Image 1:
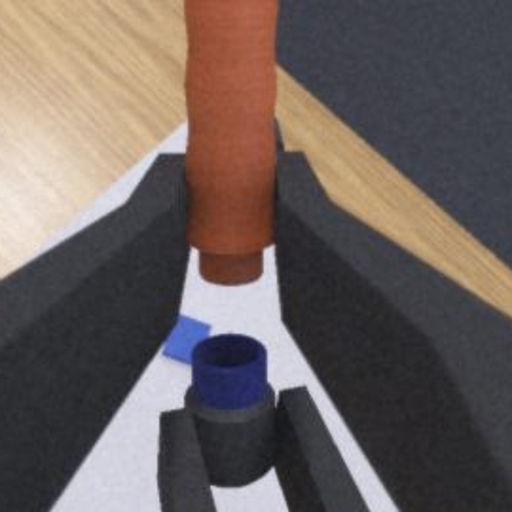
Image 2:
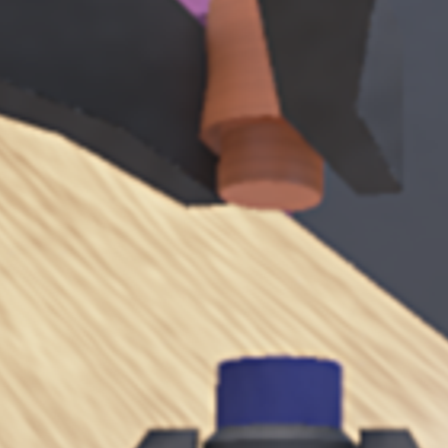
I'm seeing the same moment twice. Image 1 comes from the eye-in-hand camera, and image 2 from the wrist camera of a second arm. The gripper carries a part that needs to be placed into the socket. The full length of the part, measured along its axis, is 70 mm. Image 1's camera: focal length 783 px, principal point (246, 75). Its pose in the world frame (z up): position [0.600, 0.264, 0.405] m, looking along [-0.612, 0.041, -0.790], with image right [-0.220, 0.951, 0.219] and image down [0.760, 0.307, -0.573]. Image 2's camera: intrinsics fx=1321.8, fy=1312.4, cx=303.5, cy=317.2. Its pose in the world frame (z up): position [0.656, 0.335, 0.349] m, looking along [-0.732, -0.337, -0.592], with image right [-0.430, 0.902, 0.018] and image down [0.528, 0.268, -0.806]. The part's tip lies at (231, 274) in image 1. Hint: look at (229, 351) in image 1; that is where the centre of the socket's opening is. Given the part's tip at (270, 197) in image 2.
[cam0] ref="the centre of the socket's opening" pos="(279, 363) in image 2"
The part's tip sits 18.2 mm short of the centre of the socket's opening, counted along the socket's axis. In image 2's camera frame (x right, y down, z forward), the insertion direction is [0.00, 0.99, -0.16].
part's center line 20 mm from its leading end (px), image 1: (230, 166)
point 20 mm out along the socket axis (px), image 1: (227, 252)
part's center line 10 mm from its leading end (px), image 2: (273, 113)
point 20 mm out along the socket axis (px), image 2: (280, 194)
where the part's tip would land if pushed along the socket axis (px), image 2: (270, 356)
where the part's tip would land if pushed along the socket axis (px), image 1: (232, 367)

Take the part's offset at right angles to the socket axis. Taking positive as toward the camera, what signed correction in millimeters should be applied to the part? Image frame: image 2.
-6 mm

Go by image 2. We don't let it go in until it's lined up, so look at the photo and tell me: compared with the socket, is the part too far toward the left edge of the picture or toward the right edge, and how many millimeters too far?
Toward the left edge, 1 mm

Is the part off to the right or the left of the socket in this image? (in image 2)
The left

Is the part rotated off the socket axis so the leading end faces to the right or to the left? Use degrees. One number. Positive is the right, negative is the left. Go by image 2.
-2

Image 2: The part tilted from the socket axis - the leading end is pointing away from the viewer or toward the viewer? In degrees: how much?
3° toward

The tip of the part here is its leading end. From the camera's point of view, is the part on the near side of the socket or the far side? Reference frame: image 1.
The near side.

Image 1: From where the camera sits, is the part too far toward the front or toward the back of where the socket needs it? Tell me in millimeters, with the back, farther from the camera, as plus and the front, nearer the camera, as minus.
-6 mm
